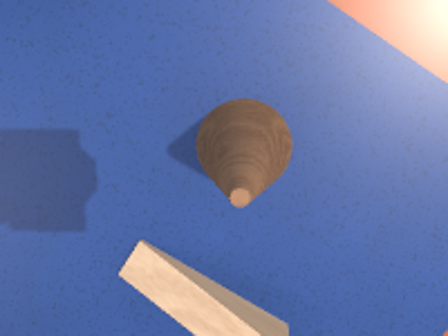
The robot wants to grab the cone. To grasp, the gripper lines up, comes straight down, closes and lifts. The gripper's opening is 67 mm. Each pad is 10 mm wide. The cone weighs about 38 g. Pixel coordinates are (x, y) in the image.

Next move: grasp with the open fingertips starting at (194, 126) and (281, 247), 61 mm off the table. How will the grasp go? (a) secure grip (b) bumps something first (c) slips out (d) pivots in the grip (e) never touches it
a
